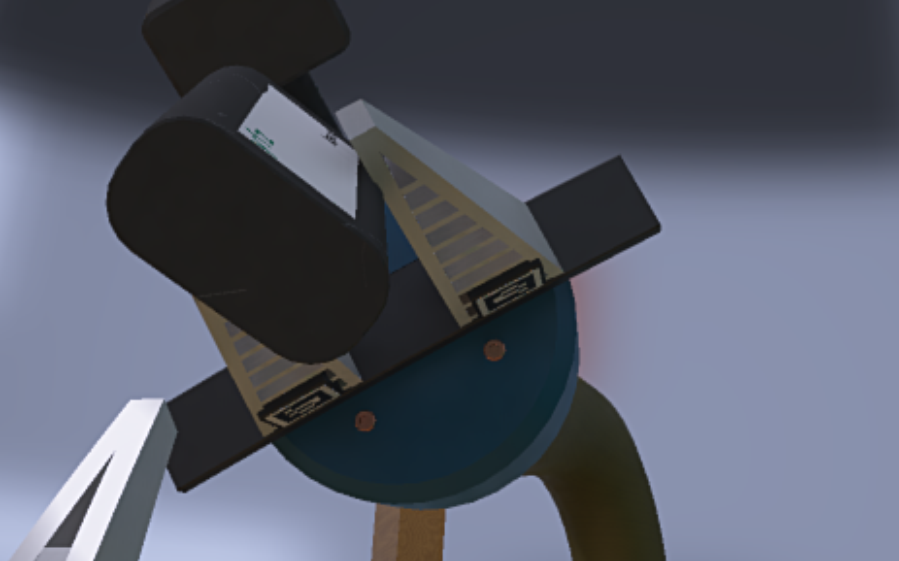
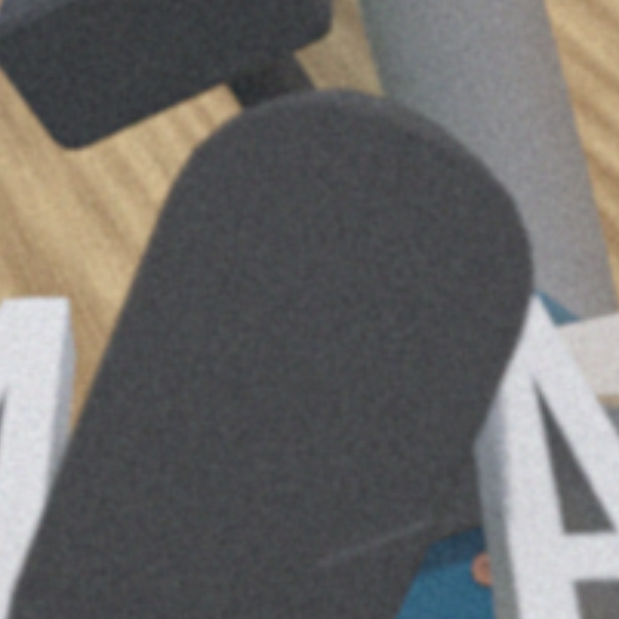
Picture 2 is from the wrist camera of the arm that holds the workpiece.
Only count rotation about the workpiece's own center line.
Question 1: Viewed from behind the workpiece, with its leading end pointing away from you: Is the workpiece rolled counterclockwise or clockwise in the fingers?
Clockwise
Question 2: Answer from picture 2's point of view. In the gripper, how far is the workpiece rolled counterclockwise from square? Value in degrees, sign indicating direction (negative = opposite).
-24
